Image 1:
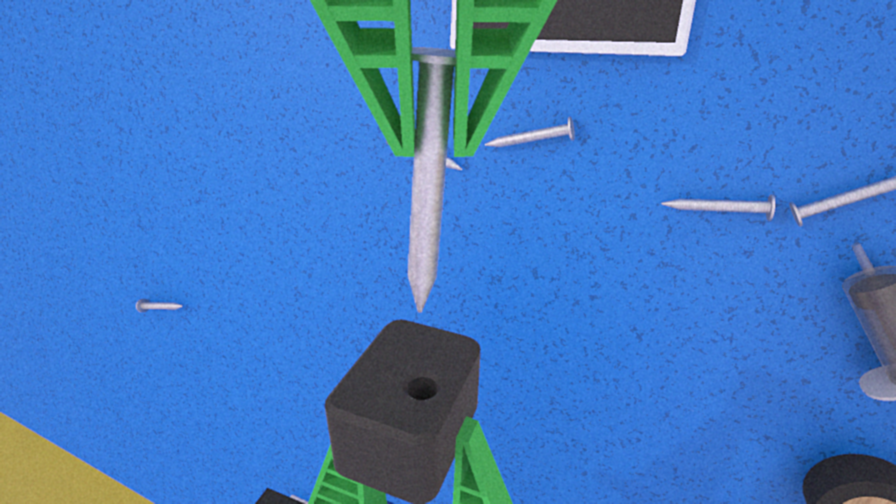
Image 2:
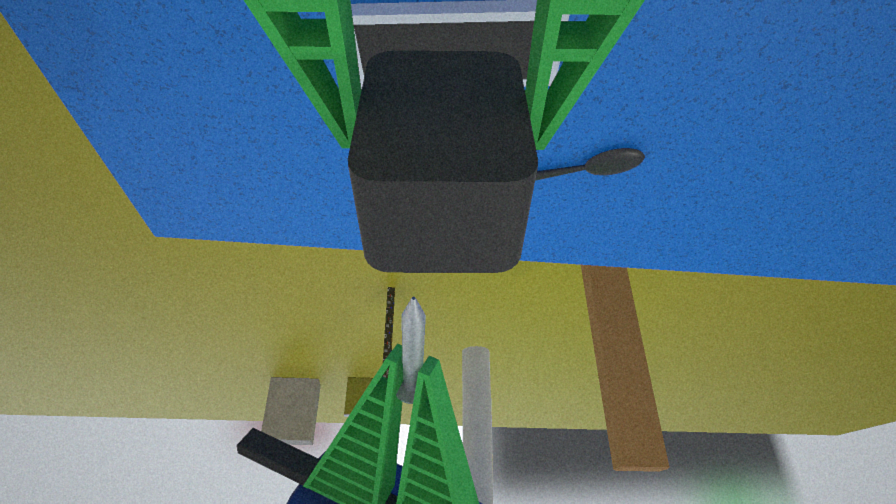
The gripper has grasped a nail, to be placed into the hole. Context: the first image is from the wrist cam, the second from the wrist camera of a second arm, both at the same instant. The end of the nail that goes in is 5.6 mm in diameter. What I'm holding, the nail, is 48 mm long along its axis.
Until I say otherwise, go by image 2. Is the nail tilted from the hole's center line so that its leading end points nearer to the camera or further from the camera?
nearer
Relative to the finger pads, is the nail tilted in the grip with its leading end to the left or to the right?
right
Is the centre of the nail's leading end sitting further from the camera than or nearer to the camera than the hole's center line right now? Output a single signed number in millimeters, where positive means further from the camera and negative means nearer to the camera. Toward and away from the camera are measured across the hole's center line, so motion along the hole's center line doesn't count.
-2.1
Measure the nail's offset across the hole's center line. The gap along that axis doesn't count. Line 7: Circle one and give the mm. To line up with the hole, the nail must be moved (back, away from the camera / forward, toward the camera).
Back, away from the camera, 2.1 mm
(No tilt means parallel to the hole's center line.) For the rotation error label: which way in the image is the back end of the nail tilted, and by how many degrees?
Left, 2°
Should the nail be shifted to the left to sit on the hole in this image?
No
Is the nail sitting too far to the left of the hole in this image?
Yes
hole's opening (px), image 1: [422, 385]
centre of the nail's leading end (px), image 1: [419, 311]
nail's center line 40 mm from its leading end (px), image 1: [433, 106]
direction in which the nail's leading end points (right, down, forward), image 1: [-0.08, 0.89, 0.46]
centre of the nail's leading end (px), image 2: [413, 298]
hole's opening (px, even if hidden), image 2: [413, 217]
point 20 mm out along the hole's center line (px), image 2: [417, 282]
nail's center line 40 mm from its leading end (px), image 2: [412, 372]
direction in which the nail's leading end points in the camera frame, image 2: [0.06, -0.60, -0.80]
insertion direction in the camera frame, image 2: [0.01, -0.65, -0.76]
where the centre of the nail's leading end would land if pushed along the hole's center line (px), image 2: [408, 225]
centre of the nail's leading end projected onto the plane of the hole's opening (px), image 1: [421, 393]
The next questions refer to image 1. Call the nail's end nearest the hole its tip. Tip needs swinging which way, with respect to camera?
Away from the camera.
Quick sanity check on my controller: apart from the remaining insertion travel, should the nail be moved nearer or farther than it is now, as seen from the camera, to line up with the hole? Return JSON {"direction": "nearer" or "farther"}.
{"direction": "farther"}
